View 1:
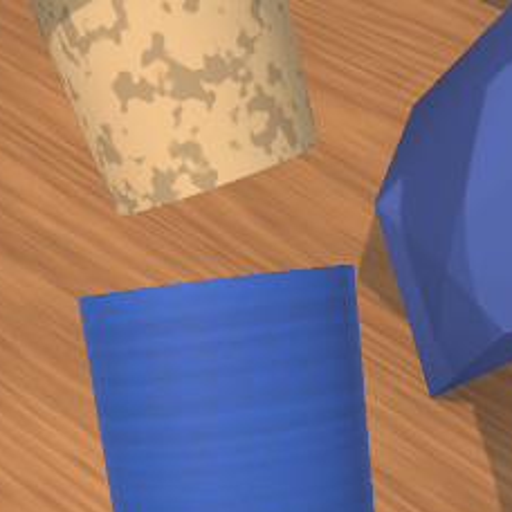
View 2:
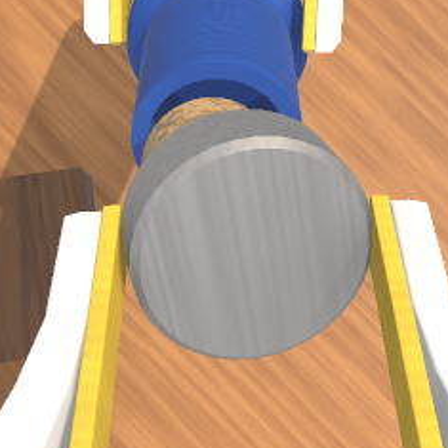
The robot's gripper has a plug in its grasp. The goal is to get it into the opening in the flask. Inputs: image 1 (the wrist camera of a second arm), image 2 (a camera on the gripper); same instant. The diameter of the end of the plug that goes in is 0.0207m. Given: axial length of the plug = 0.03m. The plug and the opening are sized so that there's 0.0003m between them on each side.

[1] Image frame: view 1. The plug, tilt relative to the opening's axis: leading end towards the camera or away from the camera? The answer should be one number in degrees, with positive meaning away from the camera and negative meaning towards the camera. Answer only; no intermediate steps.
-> 10
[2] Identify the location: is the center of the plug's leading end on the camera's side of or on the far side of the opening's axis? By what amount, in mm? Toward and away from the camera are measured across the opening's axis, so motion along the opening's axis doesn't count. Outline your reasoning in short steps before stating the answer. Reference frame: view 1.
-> View 1: leading end at x=216, y=177, opening at x=216, y=282
View 2: leading end at x=208, y=162, opening at x=217, y=142
Let g be the gap along the axis, d the offset away from view 1's camera, and s the offset to the right in view 1
s ≈ 1.2 mm
In view 1 it looks 8.9 mm out along the axis: 1.0 g - 0.02 d = 8.9
In view 2 it looks 2.9 mm out along the axis: 0.52 g + 0.86 d + 0.03 s = 2.9
Solving: g = 8.9 mm, d = -2.0 mm
Answer: camera's side, 2.0 mm
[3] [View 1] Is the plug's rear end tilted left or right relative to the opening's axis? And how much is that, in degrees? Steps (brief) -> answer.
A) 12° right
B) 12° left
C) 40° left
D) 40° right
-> Leading end at x=216, y=177
10 mm back along its center line: x=178, y=56
If it were straight, that would be at x=201, y=54
The difference has a component of 23.4 px left
At about 11.49 px/mm, that's 23.4 / 11.49 = 2.0 mm
Its rear end leans asin(2.0 / 10) = 12° that way, so its leading end points right
Answer: B
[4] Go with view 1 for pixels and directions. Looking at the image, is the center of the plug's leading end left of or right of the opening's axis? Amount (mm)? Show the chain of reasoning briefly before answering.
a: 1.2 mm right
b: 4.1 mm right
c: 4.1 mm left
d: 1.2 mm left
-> Leading end at x=216, y=177, opening at x=216, y=282
Gap along the axis ≈ 8.8 mm
Pushed straight in, it lands at x=229, y=280
Its miss has a component of 12.9 px right
Scale that way ≈ 10.58 px/mm
Offset = 12.9 / 10.58 = 1.2 mm
Answer: a
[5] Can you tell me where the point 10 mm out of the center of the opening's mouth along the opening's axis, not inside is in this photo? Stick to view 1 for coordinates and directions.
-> x=202, y=168
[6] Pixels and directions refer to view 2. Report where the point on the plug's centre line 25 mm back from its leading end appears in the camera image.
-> x=247, y=240
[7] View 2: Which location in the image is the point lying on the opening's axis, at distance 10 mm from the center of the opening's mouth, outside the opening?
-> x=217, y=179
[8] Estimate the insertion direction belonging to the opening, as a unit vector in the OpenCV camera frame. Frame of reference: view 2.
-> [-0.03, -0.66, 0.75]
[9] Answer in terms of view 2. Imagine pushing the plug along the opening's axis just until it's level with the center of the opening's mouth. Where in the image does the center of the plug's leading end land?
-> x=209, y=131
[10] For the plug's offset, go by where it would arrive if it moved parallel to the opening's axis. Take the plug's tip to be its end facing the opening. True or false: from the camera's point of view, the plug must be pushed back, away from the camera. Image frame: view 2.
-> True
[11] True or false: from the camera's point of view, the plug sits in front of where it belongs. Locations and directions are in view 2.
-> True
